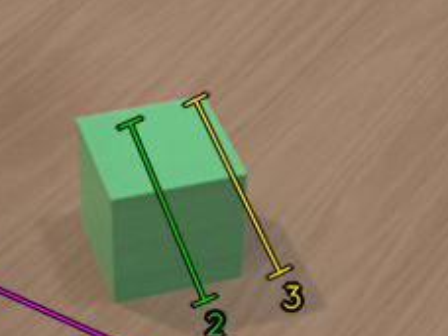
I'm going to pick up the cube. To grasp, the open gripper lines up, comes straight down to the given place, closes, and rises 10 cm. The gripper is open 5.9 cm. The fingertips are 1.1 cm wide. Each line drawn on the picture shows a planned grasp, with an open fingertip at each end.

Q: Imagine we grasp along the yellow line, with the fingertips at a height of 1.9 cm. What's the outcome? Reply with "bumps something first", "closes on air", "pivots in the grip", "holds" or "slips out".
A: holds
